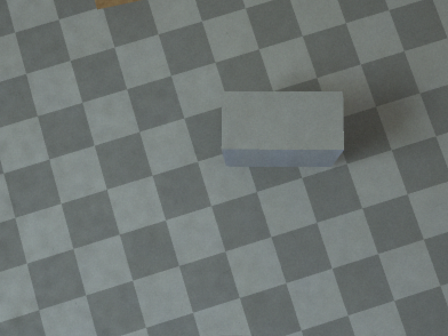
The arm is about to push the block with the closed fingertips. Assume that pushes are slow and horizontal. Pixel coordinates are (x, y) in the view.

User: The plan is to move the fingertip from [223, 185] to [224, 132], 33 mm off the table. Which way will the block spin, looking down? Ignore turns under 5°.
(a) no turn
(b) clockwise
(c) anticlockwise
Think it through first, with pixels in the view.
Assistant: In the view, it goes mostly up.
The center of mass is at [280, 131]. Projected to the push's height, it's at [281, 125].
The push's line passes left of the center of mass.
Pushing up, left of the center of mass, turns it clockwise.
Answer: b
